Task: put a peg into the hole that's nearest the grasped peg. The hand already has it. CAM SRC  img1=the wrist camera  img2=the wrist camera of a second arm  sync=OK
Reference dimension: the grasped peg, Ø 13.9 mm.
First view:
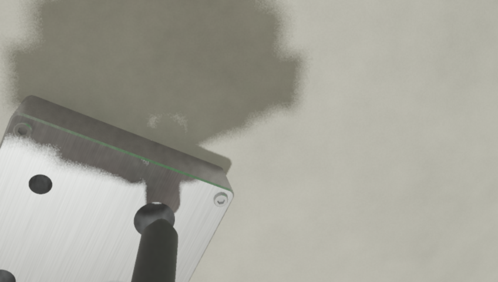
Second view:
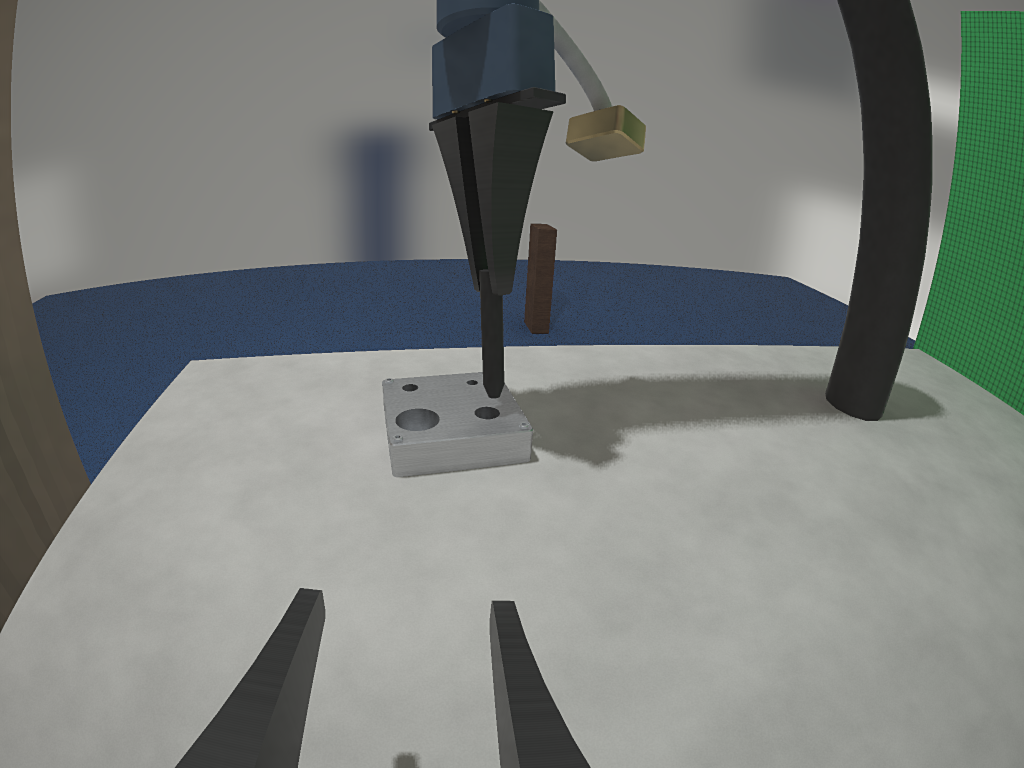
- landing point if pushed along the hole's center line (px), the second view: x=493, y=412
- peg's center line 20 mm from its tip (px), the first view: x=157, y=255
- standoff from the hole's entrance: 12.1 mm
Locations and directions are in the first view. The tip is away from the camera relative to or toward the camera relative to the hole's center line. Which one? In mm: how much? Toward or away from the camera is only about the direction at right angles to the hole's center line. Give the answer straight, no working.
3.6 mm toward
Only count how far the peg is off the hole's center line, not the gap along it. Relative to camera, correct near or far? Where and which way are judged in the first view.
Far
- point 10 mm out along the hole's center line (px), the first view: x=155, y=233
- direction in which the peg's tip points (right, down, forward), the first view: [-0.10, -0.33, 0.94]
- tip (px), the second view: x=494, y=396
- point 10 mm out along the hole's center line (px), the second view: x=487, y=399
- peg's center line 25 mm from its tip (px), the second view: x=493, y=359
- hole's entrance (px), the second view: x=487, y=412
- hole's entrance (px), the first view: x=154, y=220
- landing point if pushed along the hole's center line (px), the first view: x=159, y=212
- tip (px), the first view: x=161, y=227
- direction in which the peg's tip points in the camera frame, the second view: [0.02, 0.94, 0.35]
